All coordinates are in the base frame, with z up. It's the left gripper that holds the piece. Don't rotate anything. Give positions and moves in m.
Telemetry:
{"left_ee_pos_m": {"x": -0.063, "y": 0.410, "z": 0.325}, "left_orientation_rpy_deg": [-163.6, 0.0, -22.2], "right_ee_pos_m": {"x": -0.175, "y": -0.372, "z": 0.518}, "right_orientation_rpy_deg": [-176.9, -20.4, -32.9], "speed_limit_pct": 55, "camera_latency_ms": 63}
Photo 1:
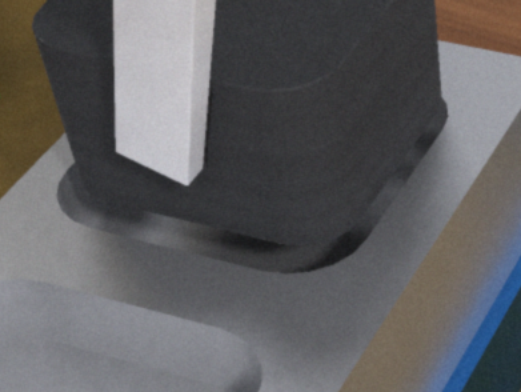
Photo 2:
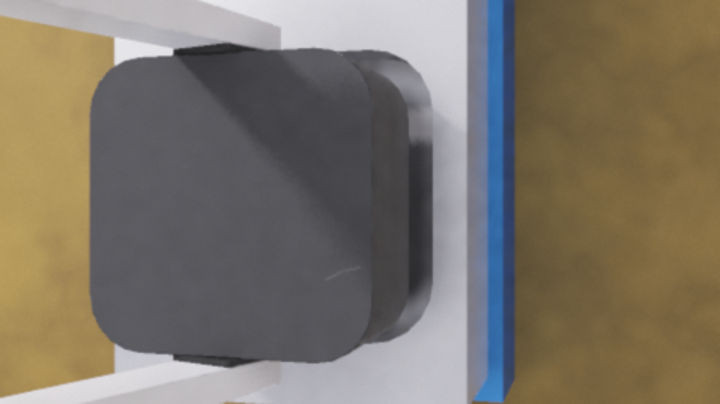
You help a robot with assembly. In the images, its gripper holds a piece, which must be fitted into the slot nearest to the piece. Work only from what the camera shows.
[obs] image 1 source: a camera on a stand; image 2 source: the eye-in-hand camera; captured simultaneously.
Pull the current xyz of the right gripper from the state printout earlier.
{"x": -0.175, "y": -0.372, "z": 0.518}
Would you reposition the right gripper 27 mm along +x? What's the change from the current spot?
{"x": 0.027, "y": 0.000, "z": 0.000}
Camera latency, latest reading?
63 ms
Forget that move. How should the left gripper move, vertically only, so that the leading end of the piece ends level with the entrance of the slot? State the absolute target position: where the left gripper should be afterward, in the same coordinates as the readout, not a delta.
{"x": -0.063, "y": 0.410, "z": 0.322}
